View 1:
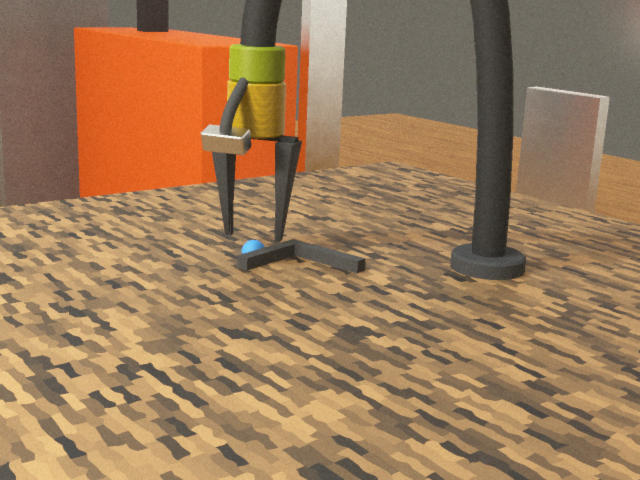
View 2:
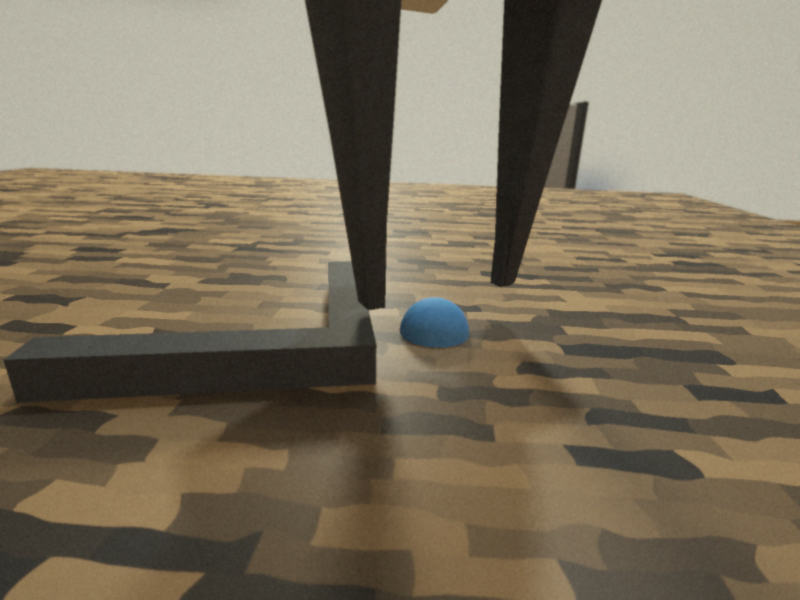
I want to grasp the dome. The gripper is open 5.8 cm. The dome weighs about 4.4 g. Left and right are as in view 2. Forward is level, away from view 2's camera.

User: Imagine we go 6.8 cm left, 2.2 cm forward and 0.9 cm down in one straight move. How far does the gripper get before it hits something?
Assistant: About 2.1 cm
